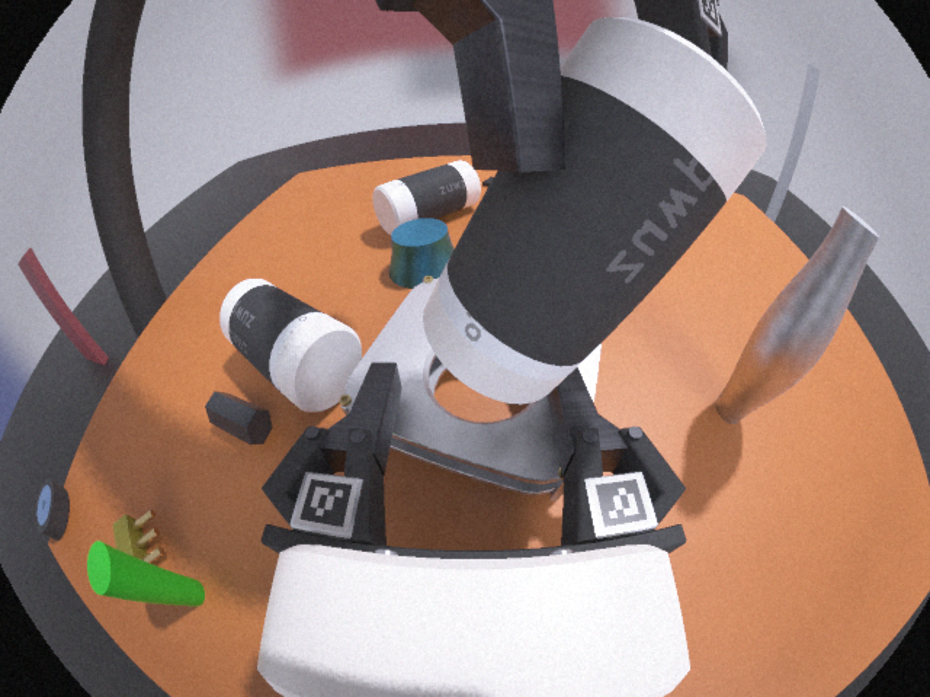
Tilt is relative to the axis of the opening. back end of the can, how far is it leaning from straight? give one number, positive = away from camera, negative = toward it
+5°

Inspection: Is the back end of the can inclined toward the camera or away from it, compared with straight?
The back end is inclined 5° away from the camera.

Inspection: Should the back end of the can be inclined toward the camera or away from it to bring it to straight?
The back end should be inclined 5° toward the camera.

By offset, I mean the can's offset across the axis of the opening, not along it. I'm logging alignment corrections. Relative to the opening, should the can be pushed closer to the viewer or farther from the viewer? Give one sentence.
It should be pushed farther from the viewer.

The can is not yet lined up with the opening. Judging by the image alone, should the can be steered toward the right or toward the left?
Toward the left

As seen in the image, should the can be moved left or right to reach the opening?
Left

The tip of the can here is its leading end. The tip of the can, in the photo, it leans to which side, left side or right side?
left
